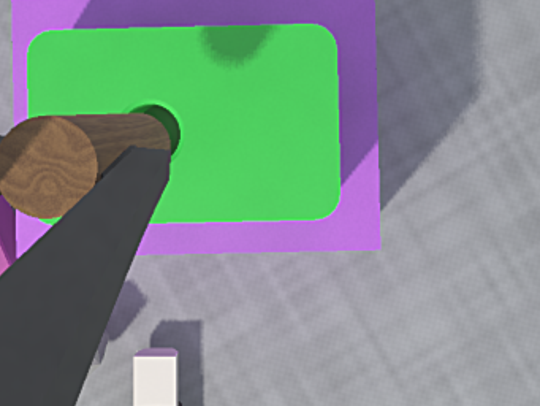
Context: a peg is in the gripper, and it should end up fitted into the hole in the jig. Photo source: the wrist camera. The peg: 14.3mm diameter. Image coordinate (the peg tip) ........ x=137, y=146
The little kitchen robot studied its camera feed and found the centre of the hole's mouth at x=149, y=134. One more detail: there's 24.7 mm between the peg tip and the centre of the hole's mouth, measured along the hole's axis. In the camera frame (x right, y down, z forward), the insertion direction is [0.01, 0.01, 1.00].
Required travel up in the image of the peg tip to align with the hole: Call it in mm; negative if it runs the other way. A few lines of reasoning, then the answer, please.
Tip at x=137, y=146, hole at x=149, y=134
Gap along the axis ≈ 24.7 mm
Pushed straight in, it lands at x=156, y=142
Its miss has a component of 7.6 px down in the image
Scale that way ≈ 4.13 px/mm
Offset = 7.6 / 4.13 = 1.8 mm
=> 1.8
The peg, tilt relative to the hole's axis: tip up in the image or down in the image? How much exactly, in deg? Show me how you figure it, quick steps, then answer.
Tip at x=137, y=146
50 mm back along its center line: x=78, y=159
If it were straight, that would be at x=79, y=159
The difference has a component of 0.1 px up in the image
At about 6.33 px/mm, that's 0.1 / 6.33 = 0.0 mm
Its tail end leans asin(0.0 / 50) = 0° that way
=> 0°
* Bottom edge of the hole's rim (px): x=149, y=165
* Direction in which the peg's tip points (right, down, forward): [0.02, 0.01, 1.00]
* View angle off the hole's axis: 10°
